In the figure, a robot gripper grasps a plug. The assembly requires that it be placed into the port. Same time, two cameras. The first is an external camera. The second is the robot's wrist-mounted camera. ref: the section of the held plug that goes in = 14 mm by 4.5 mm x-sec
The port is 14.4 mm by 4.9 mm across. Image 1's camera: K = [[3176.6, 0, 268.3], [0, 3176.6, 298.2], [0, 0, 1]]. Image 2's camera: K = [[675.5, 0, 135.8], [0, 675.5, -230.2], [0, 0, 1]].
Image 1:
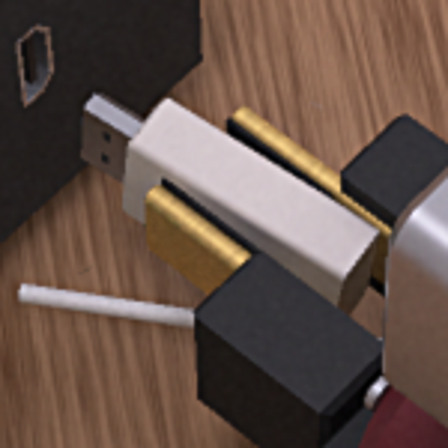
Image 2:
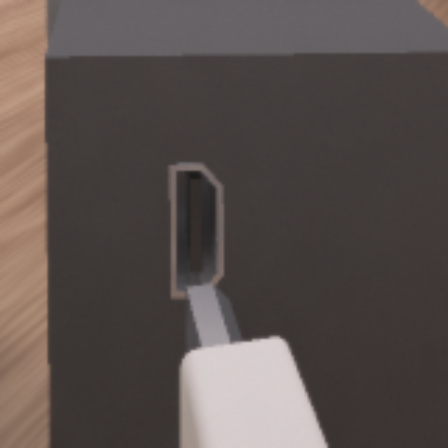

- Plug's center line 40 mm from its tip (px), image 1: (328, 269)

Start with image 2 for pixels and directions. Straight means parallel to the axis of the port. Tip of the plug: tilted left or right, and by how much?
Left by 8°

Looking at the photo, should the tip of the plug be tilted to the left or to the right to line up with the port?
To the right.
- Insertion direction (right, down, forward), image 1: [-0.74, -0.57, 0.35]
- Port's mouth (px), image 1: (35, 62)
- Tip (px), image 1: (90, 120)

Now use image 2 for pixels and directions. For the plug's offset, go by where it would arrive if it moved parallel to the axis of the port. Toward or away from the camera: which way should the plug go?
Toward the camera

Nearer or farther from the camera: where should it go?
nearer
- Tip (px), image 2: (206, 343)
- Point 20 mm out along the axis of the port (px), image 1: (139, 141)
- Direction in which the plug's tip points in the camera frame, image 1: [-0.83, -0.52, 0.19]
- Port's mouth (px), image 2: (196, 230)
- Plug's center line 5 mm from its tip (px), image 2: (220, 392)
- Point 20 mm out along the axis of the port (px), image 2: (217, 385)
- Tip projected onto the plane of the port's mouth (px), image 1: (38, 81)
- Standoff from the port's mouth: 10.2 mm

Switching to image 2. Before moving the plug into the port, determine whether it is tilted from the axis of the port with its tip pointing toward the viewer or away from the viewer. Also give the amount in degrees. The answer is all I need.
Toward, 7 deg

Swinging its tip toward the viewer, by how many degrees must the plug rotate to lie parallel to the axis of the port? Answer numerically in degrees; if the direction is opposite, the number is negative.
-7
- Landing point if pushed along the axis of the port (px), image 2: (197, 270)

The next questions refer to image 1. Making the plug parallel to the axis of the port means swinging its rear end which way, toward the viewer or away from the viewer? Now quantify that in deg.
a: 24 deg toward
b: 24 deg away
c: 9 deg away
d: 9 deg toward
d

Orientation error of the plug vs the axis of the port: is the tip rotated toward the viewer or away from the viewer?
Toward
